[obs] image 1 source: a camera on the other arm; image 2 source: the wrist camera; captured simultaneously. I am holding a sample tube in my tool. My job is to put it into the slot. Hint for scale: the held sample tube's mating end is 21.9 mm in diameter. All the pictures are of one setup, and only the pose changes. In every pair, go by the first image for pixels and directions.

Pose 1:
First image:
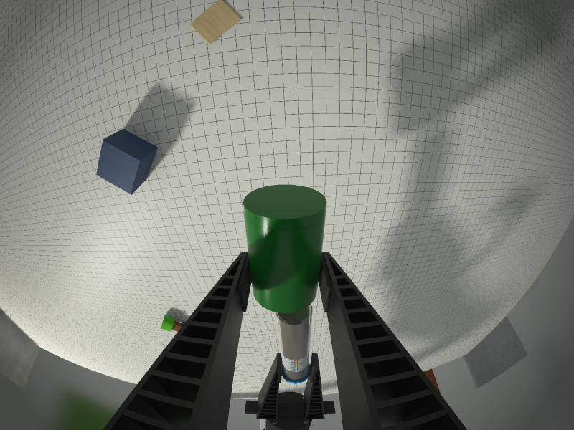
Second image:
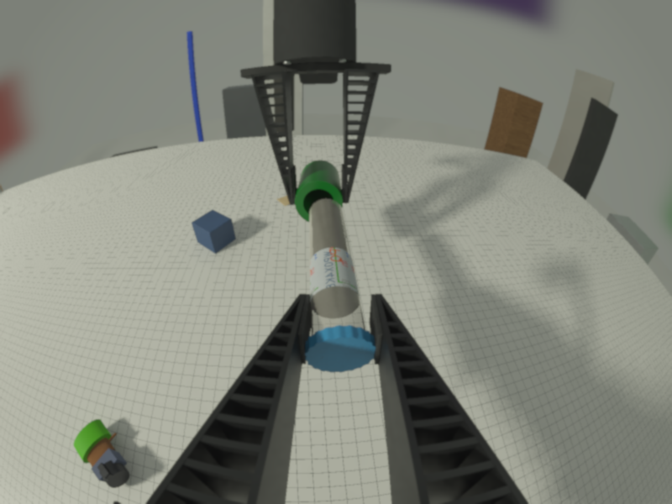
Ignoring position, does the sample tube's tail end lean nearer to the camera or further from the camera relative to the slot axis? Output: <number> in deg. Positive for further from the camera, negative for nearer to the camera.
+3
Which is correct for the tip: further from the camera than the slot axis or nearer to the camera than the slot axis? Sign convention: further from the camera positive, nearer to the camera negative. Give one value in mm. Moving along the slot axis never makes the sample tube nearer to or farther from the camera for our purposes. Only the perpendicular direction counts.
-1
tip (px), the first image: x=293, y=308

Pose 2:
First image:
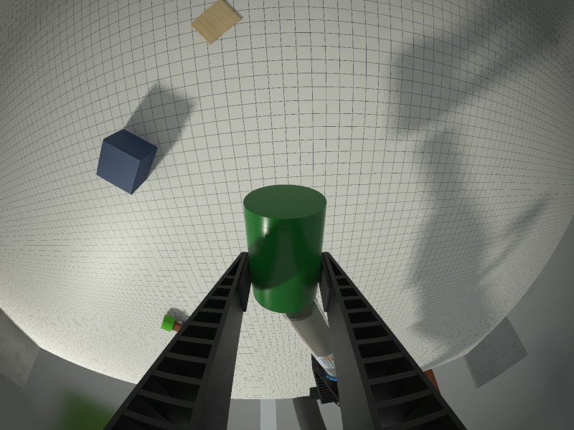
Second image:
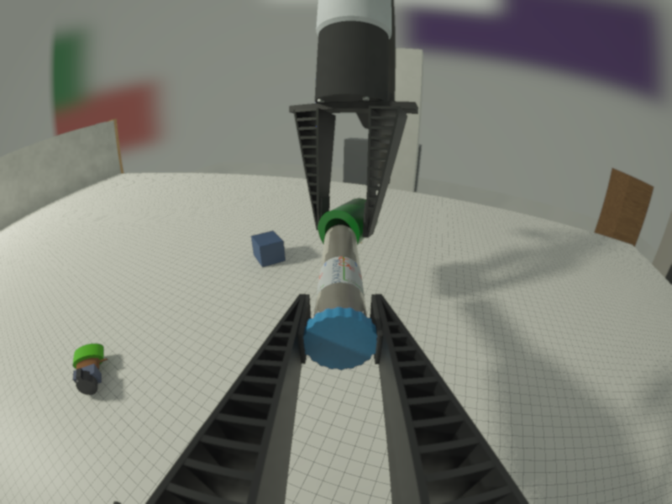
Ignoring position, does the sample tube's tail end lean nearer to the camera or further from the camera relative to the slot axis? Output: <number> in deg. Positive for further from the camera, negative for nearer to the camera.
+2
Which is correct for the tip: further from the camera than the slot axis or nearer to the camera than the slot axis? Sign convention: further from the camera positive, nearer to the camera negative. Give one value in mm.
+1
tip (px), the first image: x=298, y=304
